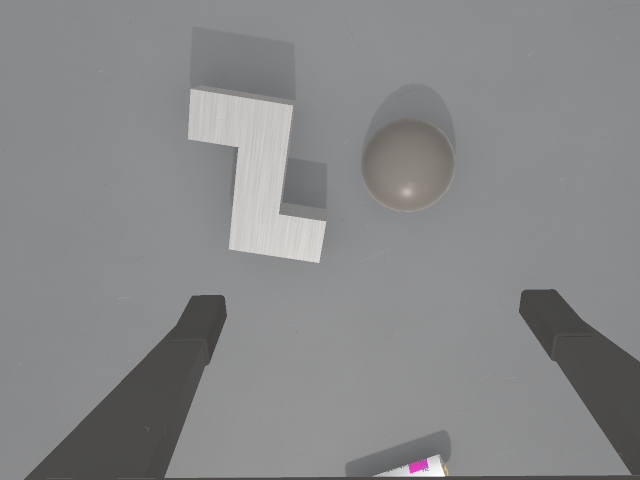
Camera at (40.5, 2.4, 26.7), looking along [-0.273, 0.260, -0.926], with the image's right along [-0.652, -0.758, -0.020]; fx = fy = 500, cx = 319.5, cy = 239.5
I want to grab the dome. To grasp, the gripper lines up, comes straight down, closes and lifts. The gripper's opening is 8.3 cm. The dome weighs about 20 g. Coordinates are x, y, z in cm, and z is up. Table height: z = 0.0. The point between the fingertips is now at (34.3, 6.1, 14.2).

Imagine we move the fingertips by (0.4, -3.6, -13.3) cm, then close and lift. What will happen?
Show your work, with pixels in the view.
Open fingertips: (320, 130) and (484, 126)
Their height above the table: 0.9 cm
Way in: clear.
The fingers overlap it by 0.7 cm from their tips.
They only catch its edge, so the first finger pushes it aside.
Answer: A finger catches its edge, and pushes it aside.

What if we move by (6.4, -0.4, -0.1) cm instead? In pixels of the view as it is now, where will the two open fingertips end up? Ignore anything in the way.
(56, 124) and (388, 114)

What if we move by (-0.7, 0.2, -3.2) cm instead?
(253, 279) and (492, 274)

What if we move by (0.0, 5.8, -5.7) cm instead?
(155, 315) and (352, 312)

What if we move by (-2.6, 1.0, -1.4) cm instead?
(268, 355) and (522, 352)

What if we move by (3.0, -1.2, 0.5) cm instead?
(173, 208) and (502, 201)

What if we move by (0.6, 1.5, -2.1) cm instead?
(193, 287) and (447, 282)

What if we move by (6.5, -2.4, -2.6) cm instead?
(144, 60) and (437, 51)

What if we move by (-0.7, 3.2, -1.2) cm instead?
(179, 356) and (432, 353)
